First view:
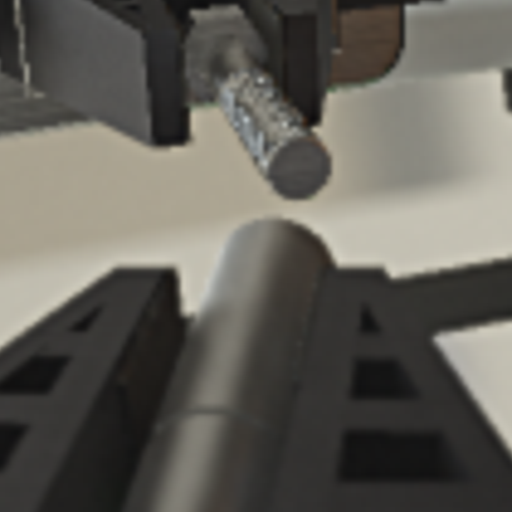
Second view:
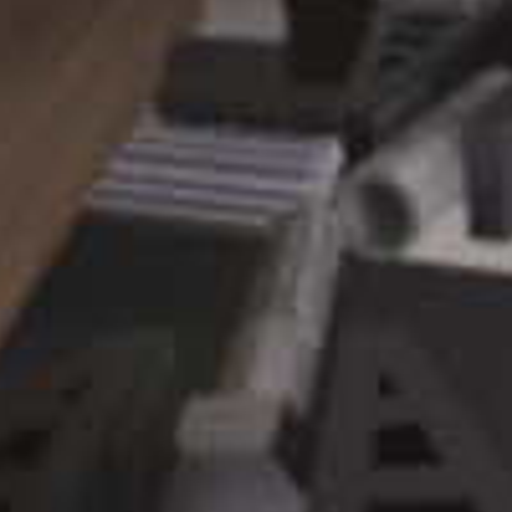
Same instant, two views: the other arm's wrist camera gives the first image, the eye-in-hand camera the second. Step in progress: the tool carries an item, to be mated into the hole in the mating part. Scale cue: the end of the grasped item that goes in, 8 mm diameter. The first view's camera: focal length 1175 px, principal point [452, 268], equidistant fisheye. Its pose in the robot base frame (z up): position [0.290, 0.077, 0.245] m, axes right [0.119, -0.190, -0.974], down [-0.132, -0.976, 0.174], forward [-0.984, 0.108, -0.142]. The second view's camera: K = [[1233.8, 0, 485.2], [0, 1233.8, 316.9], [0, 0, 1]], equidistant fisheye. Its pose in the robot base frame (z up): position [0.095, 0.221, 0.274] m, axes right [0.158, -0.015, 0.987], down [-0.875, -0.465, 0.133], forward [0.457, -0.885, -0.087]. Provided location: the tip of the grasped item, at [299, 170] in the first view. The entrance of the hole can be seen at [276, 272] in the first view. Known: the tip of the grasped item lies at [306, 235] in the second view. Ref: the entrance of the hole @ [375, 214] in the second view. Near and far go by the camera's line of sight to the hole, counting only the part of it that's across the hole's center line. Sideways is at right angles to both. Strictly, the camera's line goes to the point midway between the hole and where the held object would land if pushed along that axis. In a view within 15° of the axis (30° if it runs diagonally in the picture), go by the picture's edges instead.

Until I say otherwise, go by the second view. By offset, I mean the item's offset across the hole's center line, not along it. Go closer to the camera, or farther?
Farther.
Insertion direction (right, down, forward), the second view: [0.34, -0.43, 0.84]
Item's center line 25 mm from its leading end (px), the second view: [277, 340]
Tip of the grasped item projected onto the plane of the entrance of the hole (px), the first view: [279, 236]
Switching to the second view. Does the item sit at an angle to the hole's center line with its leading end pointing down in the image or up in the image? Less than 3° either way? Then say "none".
Up
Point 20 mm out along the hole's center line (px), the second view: [300, 280]
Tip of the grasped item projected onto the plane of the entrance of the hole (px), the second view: [369, 183]
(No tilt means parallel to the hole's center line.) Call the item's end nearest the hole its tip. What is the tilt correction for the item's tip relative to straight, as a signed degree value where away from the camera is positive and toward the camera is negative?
-16°
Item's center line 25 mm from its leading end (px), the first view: [252, 101]
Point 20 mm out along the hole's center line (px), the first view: [299, 192]
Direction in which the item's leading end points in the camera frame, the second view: [-0.02, -0.45, 0.89]
